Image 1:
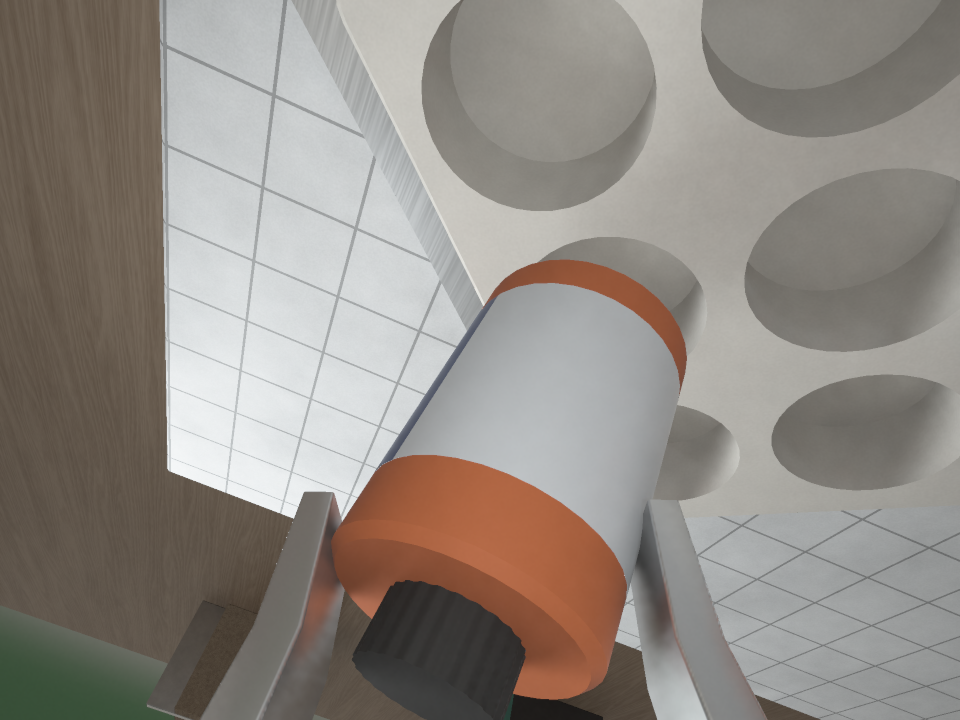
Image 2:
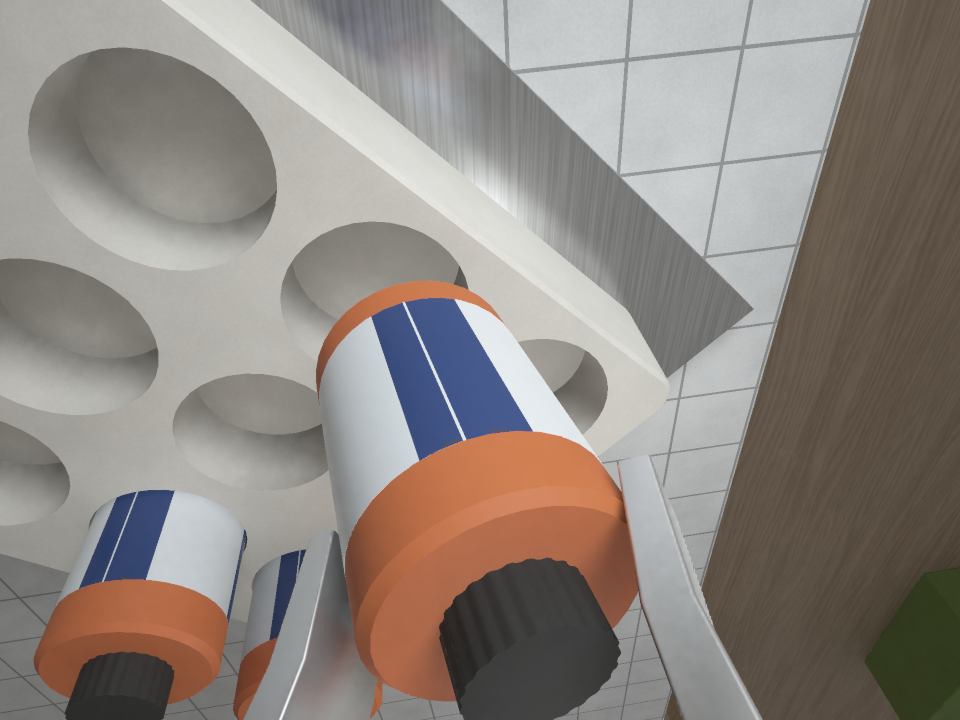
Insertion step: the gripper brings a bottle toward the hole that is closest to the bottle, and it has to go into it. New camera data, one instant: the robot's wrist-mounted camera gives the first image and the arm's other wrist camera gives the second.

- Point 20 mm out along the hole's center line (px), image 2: (377, 350)
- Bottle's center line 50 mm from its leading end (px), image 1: (510, 502)

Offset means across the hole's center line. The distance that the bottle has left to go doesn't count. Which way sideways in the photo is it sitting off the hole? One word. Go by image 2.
right

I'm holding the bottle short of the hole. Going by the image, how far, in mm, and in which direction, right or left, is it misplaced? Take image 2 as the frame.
9.6 mm, right
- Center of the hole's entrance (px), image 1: (608, 317)
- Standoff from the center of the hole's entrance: 21.8 mm
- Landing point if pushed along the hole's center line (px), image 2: (411, 319)
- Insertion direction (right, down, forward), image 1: [0.21, -0.68, 0.71]
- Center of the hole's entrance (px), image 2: (377, 307)

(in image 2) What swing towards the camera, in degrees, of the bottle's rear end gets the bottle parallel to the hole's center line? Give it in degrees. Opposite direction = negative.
-6

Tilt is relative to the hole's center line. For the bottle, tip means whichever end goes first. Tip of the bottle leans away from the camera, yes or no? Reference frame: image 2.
Yes
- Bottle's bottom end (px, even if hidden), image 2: (415, 366)
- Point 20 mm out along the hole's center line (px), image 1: (603, 365)
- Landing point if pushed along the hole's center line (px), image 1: (589, 290)
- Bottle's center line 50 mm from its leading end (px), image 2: (469, 501)

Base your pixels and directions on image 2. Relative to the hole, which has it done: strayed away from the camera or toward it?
away
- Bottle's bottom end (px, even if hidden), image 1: (582, 342)

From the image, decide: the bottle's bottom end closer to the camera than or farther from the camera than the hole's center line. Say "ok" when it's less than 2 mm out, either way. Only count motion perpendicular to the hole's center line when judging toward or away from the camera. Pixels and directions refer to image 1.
Closer

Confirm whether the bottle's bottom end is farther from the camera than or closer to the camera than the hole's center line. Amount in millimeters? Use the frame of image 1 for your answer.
Closer, 8.7 mm

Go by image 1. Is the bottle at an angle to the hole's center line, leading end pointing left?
No

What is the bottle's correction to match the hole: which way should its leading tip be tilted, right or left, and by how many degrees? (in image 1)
Left, 11 degrees
